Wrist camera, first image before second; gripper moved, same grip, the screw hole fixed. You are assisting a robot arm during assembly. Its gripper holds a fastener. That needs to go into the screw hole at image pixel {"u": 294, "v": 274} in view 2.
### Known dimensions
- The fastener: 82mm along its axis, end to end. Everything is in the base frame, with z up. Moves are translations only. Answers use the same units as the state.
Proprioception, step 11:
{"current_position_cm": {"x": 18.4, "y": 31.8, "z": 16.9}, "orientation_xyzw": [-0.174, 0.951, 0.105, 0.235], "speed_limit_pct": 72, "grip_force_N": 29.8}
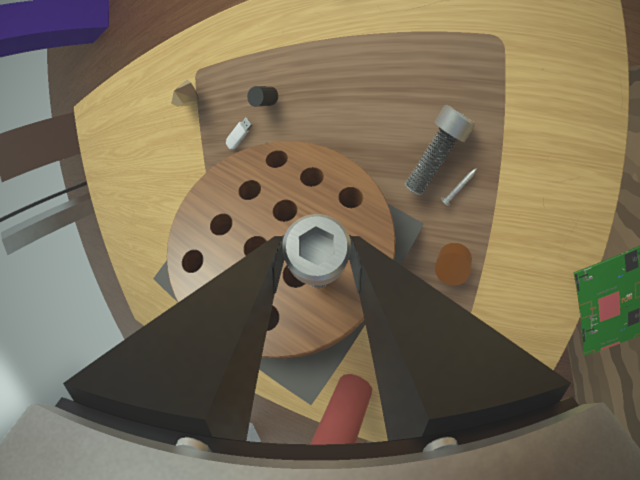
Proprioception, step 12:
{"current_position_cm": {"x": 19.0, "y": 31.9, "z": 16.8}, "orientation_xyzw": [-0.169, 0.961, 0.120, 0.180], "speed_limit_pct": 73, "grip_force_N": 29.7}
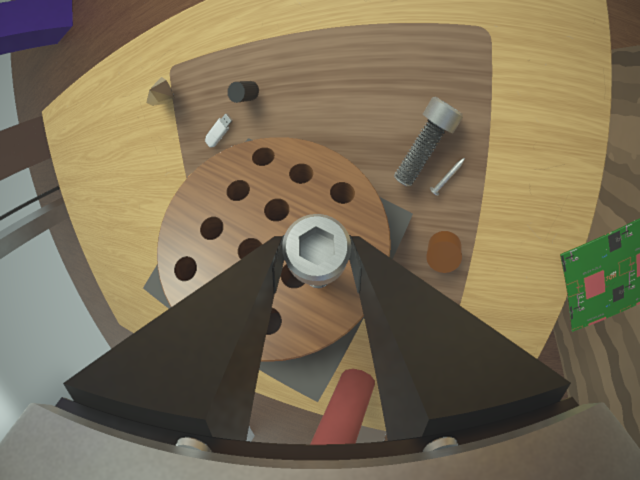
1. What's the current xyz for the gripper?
{"x": 19.0, "y": 31.9, "z": 16.8}
